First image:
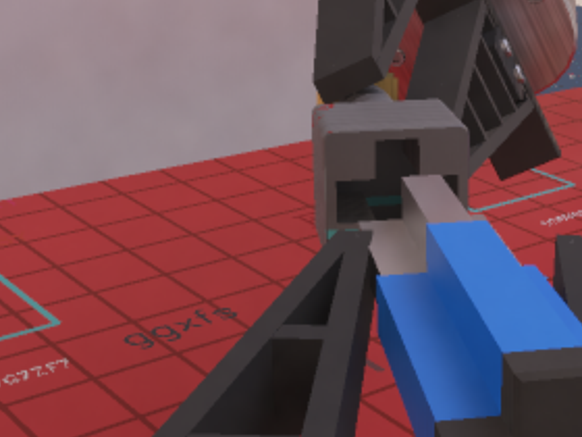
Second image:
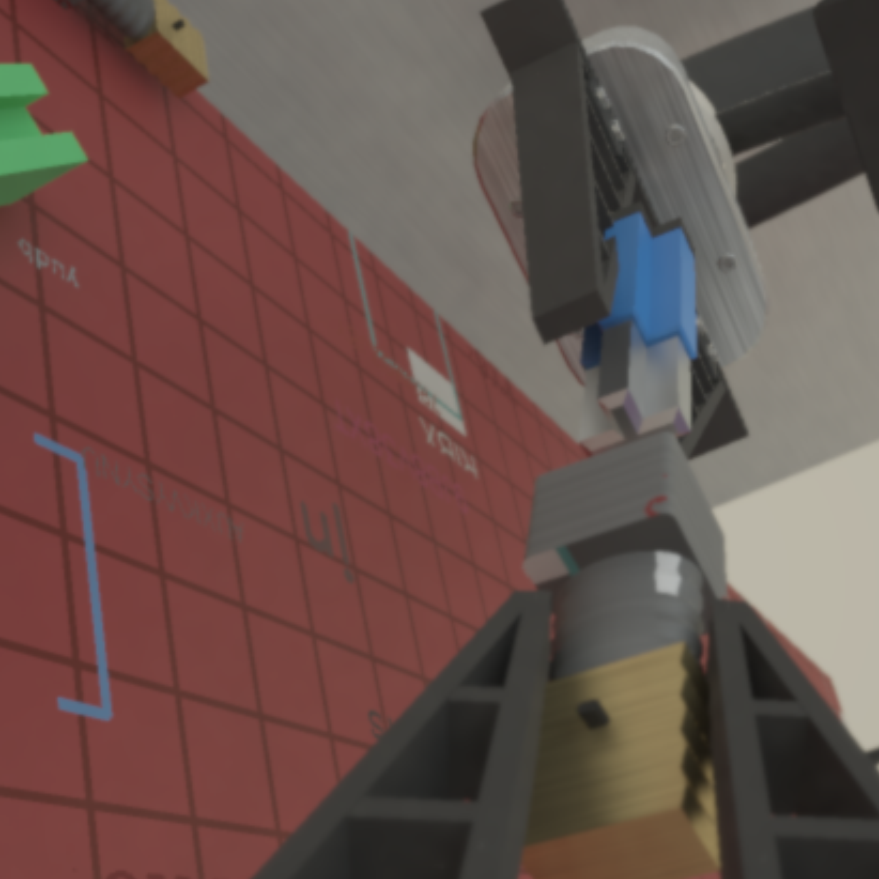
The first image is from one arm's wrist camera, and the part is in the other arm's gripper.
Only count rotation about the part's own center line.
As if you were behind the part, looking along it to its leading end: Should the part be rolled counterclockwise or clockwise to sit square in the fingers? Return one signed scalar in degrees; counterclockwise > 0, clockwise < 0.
-26.1
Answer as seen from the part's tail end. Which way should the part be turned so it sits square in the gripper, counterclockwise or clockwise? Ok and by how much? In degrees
Clockwise, 26.1°
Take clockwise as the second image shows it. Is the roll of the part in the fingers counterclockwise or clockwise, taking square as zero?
Counterclockwise
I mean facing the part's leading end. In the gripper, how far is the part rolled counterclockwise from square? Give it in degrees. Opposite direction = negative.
-26.1
